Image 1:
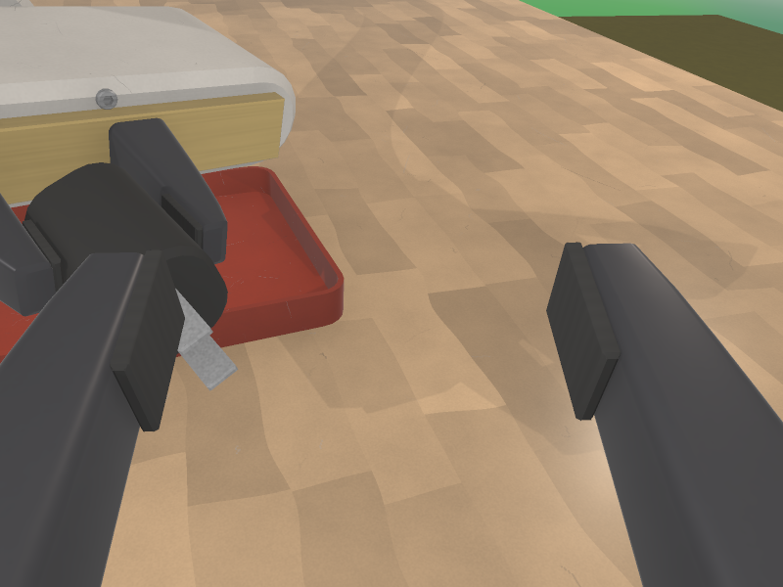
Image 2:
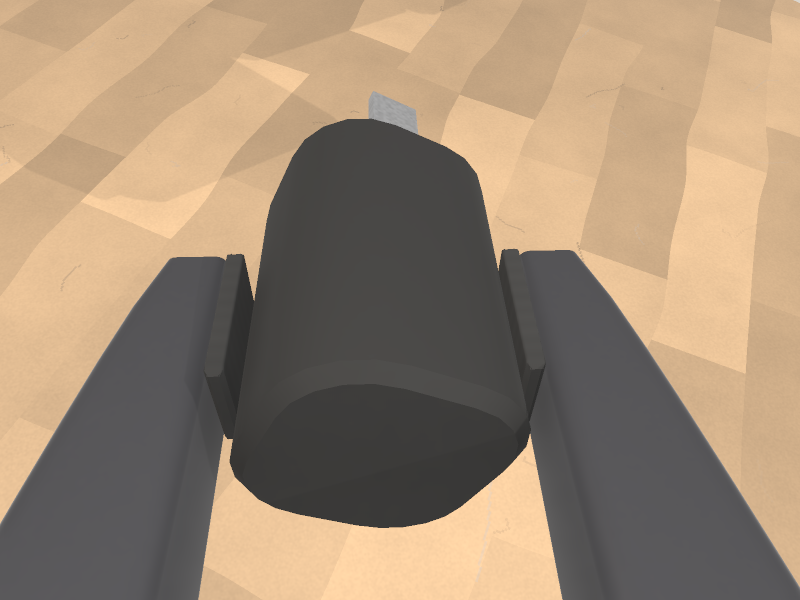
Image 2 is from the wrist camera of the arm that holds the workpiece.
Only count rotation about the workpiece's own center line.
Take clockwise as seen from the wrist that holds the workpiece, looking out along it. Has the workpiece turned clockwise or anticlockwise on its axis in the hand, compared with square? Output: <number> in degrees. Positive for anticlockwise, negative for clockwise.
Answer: -26
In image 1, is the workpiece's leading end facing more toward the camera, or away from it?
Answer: toward
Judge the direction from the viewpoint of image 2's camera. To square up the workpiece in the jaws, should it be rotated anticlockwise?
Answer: yes
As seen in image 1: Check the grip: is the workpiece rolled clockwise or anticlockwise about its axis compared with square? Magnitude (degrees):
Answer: anticlockwise, 26°
